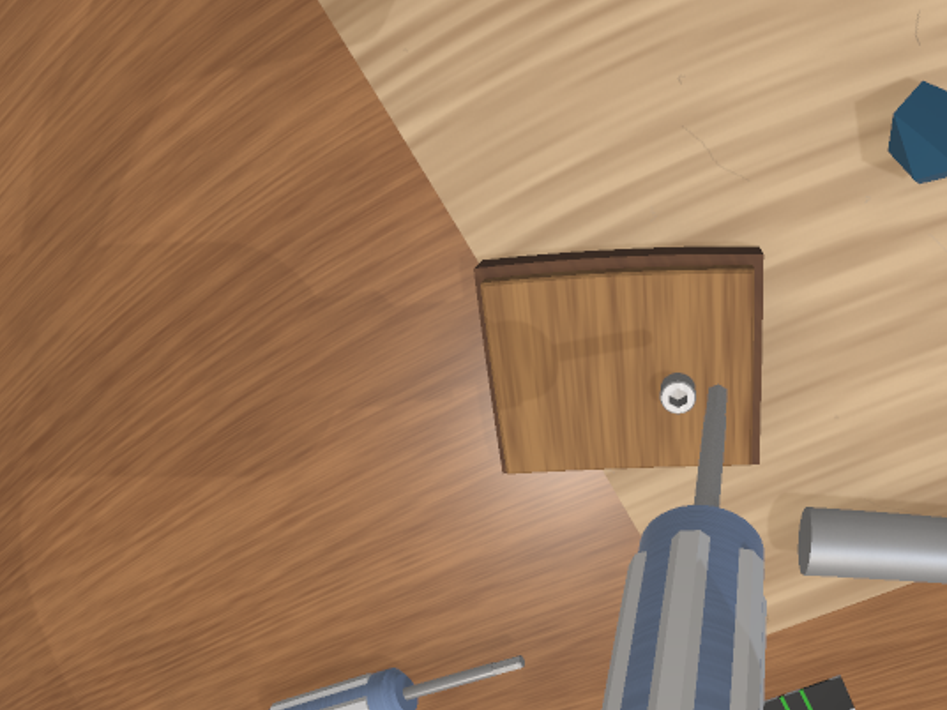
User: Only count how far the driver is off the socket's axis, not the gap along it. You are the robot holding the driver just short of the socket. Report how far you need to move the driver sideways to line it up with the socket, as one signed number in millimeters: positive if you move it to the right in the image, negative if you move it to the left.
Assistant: -8.8 mm
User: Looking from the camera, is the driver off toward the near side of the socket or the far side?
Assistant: Near side
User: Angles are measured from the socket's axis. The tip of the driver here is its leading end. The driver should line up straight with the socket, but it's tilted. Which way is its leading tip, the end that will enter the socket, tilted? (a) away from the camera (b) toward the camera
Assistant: b
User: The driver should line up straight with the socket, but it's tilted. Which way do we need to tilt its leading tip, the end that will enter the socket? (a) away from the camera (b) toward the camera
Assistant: a
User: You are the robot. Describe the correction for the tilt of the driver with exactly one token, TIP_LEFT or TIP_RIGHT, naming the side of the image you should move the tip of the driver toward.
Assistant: TIP_LEFT
